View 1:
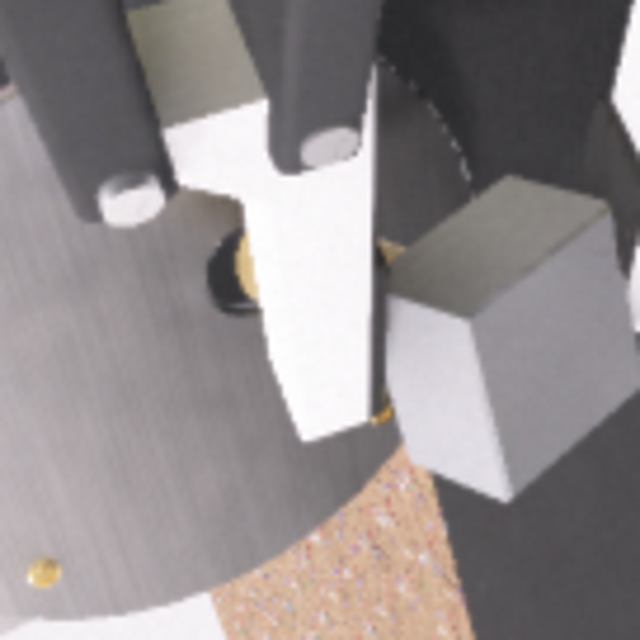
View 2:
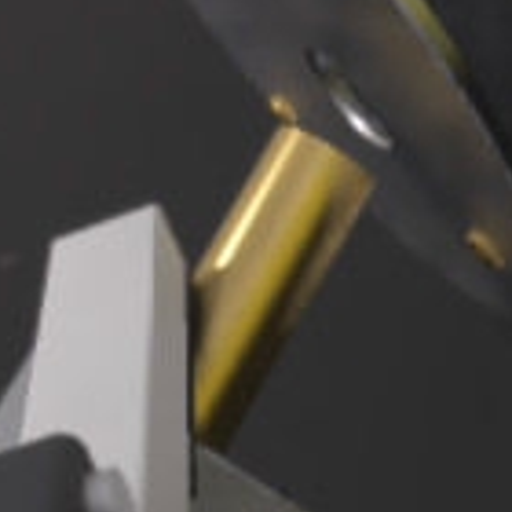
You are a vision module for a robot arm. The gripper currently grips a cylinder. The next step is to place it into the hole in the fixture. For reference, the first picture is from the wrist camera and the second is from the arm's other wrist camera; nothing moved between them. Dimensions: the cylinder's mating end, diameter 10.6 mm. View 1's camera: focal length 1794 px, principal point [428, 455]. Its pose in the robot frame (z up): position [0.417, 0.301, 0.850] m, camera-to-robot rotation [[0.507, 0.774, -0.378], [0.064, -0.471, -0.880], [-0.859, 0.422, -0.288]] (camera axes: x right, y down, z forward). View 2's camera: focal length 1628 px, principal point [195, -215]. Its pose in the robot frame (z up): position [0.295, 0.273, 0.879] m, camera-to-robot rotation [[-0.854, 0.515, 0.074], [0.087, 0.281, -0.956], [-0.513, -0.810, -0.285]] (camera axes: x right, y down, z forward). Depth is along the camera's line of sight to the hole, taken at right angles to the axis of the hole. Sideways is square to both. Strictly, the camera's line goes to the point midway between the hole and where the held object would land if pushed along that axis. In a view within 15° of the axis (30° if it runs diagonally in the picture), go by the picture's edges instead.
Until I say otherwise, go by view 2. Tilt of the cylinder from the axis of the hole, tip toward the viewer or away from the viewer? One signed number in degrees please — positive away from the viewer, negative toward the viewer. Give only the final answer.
+1
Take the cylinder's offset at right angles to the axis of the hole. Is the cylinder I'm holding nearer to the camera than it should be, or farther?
It's nearer than it should be.
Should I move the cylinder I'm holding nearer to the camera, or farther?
I should move it farther.
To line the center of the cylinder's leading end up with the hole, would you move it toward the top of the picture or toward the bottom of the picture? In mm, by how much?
up, 3.2 mm
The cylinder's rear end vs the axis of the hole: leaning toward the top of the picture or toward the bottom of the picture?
down
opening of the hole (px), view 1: [255, 268]
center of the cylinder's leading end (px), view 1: [274, 256]
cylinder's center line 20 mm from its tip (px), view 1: [395, 297]
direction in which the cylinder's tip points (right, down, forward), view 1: [-0.70, -0.29, 0.66]
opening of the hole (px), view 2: [346, 96]
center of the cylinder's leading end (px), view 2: [326, 155]
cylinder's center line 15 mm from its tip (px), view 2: [249, 292]
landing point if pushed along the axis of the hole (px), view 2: [374, 115]
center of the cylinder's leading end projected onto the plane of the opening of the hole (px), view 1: [250, 228]
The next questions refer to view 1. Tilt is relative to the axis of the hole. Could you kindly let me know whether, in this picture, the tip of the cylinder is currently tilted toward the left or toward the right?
The tip is tilted toward the left.
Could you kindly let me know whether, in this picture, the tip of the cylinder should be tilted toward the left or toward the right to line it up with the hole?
The tip should be tilted toward the right.
